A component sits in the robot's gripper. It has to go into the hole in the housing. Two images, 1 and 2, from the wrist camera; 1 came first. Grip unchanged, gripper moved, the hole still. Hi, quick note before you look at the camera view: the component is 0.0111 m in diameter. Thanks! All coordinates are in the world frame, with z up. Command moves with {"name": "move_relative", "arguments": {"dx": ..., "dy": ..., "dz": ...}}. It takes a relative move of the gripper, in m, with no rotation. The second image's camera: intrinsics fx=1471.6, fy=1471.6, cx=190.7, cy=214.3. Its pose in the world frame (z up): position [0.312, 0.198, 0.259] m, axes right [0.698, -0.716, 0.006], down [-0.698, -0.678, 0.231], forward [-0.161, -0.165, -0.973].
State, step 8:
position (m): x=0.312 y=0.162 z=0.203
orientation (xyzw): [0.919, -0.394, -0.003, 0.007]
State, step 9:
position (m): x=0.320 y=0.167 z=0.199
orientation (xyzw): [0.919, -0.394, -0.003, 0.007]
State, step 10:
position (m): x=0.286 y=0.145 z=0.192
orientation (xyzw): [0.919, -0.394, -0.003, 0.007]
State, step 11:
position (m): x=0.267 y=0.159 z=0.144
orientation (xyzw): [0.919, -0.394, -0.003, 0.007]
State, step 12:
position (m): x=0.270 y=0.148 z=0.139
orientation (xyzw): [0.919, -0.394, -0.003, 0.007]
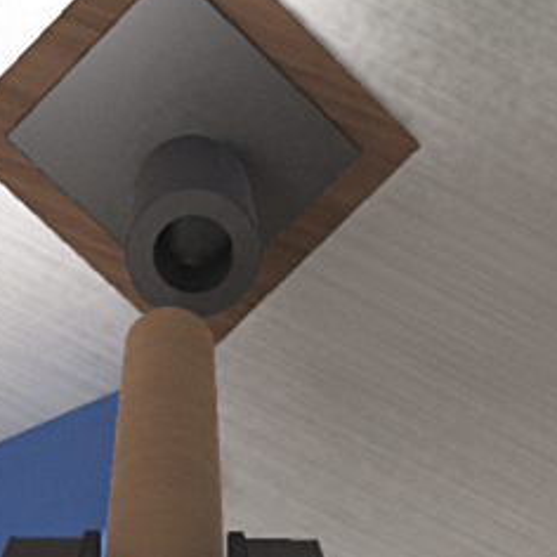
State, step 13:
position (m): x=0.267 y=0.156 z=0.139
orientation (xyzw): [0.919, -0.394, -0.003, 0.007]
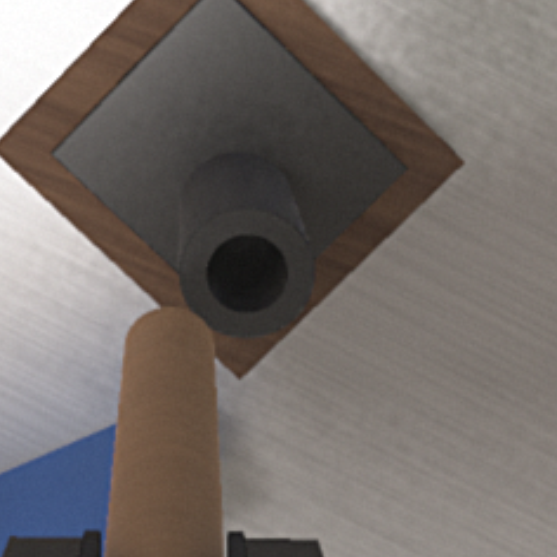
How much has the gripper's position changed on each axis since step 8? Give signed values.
x=-0.045 y=-0.006 z=-0.064
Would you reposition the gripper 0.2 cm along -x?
{"name": "move_relative", "arguments": {"dx": -0.002, "dy": 0.000, "dz": 0.000}}
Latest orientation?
[0.919, -0.394, -0.003, 0.007]
